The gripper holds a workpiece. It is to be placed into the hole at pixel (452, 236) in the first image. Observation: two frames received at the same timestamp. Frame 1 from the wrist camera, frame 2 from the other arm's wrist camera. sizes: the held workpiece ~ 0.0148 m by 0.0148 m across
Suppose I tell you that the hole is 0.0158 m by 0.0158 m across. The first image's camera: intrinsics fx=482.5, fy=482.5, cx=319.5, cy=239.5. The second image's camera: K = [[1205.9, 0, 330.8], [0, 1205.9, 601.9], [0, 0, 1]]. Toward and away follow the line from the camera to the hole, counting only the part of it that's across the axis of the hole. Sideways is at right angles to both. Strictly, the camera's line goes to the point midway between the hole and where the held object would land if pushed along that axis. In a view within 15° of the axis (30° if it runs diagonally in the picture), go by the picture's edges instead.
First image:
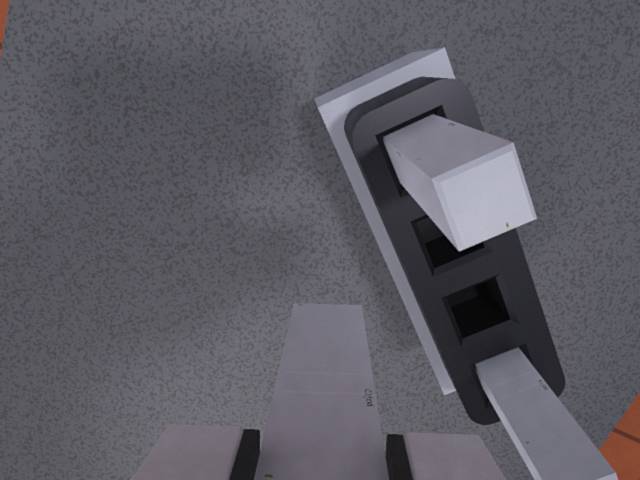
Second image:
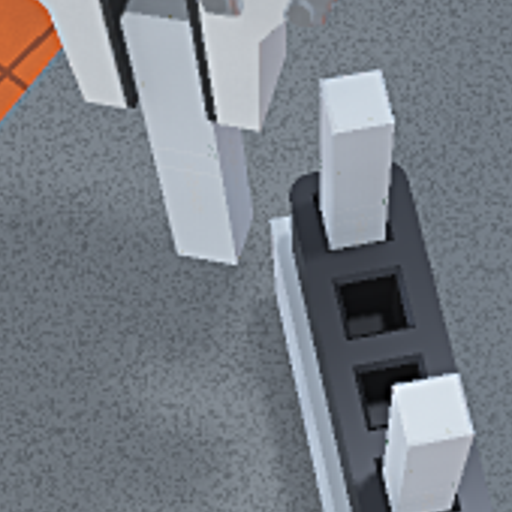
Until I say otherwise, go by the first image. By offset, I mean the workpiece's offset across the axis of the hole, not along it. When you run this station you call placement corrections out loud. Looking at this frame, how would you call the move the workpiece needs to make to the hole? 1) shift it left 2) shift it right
2
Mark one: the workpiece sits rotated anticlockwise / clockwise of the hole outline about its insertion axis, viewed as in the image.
clockwise
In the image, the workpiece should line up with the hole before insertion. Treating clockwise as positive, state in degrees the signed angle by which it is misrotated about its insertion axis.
+26°
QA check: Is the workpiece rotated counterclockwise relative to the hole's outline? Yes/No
No
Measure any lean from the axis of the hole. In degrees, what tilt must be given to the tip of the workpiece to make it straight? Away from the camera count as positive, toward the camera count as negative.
-7°
